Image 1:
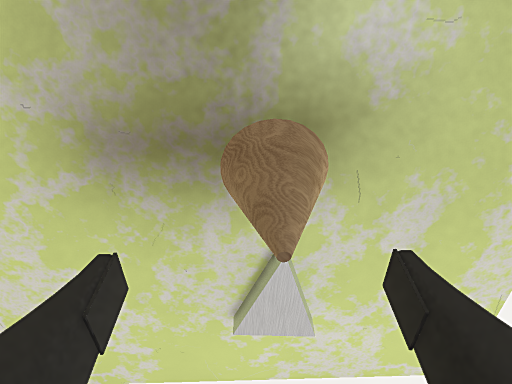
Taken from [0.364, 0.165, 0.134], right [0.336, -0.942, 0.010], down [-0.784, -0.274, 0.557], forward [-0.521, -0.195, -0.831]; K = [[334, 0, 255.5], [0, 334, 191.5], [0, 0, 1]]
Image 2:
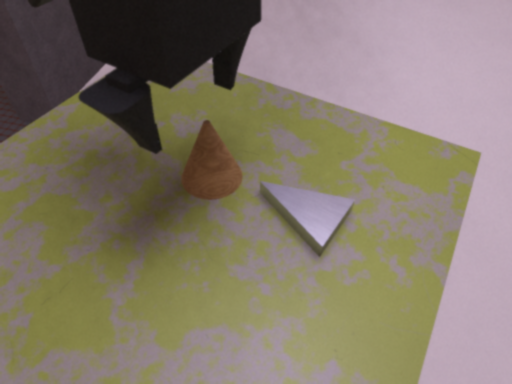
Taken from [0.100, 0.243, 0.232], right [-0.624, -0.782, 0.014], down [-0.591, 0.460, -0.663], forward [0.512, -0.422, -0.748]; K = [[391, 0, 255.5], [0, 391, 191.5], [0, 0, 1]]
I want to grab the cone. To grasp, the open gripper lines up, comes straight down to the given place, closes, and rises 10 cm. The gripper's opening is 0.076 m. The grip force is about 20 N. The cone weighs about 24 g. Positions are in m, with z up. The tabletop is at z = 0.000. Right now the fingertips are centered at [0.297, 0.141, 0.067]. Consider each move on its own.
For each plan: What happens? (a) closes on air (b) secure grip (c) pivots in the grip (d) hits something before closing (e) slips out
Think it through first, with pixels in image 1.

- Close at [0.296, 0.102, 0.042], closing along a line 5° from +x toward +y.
Open fingertips: [316, 307] and [402, 157]
Their height above the table: 0.042 m
Way in: clear.
Between the pads: nothing. They close 0.013 m to the side of it.
Answer: a

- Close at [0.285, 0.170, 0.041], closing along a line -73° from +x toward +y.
Open fingertips: [54, 214] and [271, 221]
Their height above the table: 0.041 m
Way in: a finger hits the cone at [276, 257].
Answer: d

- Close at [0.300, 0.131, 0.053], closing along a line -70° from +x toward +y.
Open fingertips: [169, 240] and [405, 237]
Their height above the table: 0.053 m
Way in: clear.
The fingers overlap it by 0.003 m from their tips.
Width at the pads: 0.006 m
Once gripped, the pads press on it about 20° from head-on.
Weight: about 24 g
Center of mass: [276, 188], 0.000 m horizontally from the middle of where it's gripped
The pads can hold that.
Answer: b

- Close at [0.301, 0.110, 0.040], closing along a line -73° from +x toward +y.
Open fingertips: [233, 222] and [439, 229]
Their height above the table: 0.040 m
Way in: clear.
The fingers overlap it by 0.016 m from their tips.
Width at the pads: 0.017 m
Once gripped, the pads press on it about 20° from head-on.
Weight: about 24 g
Center of mass: [276, 188], 0.001 m horizontally from the middle of where it's gripped
The pads can hold that.
Answer: b

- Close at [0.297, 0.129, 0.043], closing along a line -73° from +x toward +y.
Open fingertips: [177, 222] and [390, 228]
Their height above the table: 0.043 m
Way in: clear.
The fingers overlap it by 0.013 m from their tips.
Width at the pads: 0.014 m
Once gripped, the pads press on it about 20° from head-on.
Weight: about 24 g
Center of mass: [276, 188], 0.001 m horizontally from the middle of where it's gripped
The pads can hold that.
Answer: b

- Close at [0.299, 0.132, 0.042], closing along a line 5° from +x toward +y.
Open fingertips: [252, 287] and [319, 116]
Their height above the table: 0.042 m
Way in: clear.
The fingers overlap it by 0.014 m from their tips.
Width at the pads: 0.015 m
Once gripped, the pads press on it about 20° from head-on.
Weight: about 24 g
Center of mass: [276, 188], 0.001 m horizontally from the middle of where it's gripped
The pads can hold that.
Answer: b
